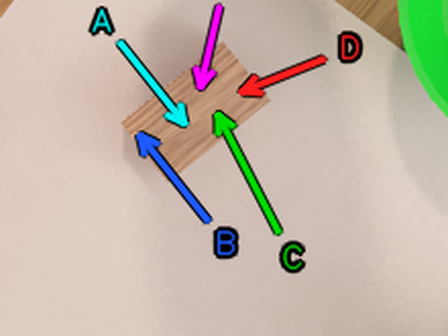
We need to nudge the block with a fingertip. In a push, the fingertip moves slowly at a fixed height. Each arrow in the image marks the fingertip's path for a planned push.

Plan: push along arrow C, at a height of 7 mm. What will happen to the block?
It slides, and turns counterclockwise by about 20° (seen from above).
